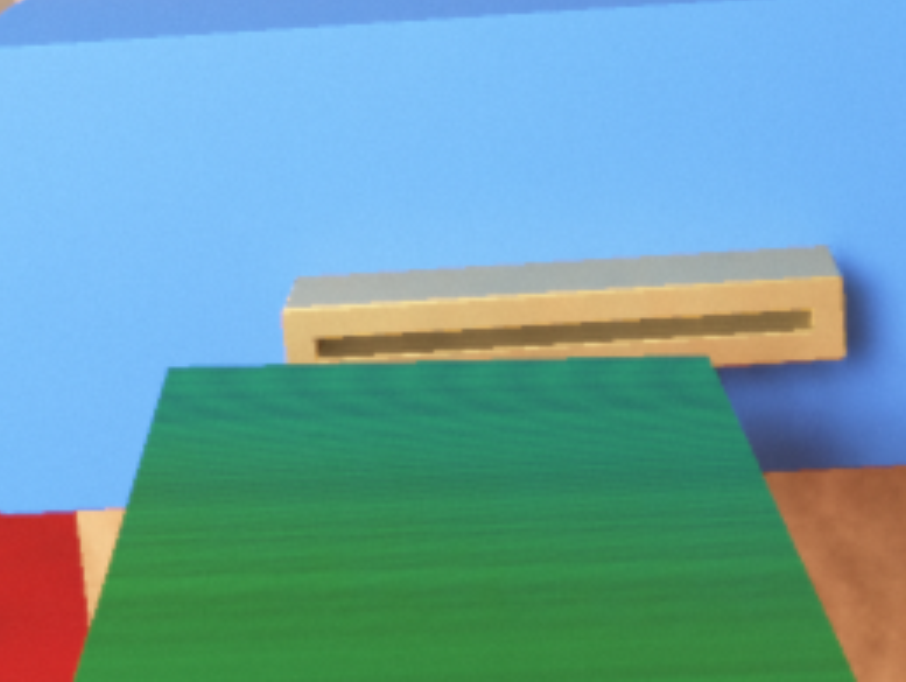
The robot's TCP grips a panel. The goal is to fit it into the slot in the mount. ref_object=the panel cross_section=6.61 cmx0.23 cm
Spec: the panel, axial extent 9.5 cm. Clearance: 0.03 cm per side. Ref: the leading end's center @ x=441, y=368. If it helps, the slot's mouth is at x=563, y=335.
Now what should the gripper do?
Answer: Tilt the panel's tail end 6 deg left, pivoting on its leading end. Turn it 5 deg counterclockwise, as seen from its tail end. Shift the panel 15.2 mm right and 2.9 mm away from the camera. Then slide it straight in.
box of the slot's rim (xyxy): [315, 309, 812, 359]
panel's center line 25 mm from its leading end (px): x=449, y=464
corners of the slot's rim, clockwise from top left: x=315, y=339, x=811, y=309, x=812, y=331, x=317, y=359
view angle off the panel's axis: 24 deg
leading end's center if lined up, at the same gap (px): x=562, y=402
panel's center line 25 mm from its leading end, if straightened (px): x=423, y=469
